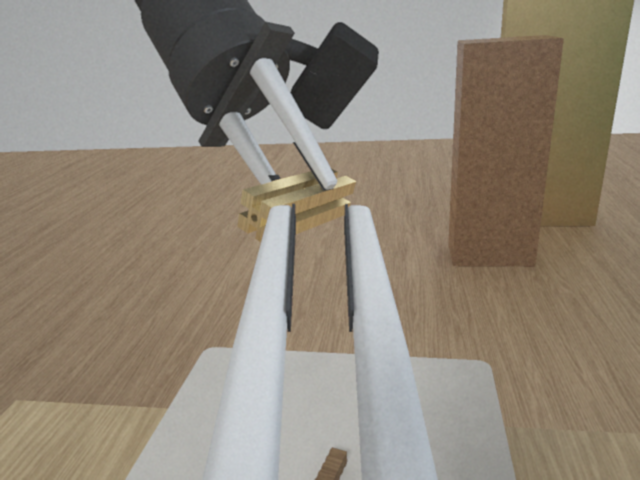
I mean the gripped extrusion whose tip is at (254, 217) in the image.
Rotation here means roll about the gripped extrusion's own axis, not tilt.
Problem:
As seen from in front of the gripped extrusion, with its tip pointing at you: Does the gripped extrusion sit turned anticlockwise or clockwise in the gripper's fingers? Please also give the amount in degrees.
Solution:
anticlockwise, 26.3°

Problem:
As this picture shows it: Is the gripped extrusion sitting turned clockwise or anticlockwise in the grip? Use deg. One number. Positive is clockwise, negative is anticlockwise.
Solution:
-26.3

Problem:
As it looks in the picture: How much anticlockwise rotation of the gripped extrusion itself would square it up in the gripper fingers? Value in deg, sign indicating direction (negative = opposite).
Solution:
-26.3

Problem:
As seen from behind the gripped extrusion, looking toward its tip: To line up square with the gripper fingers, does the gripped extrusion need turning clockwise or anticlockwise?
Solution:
anticlockwise
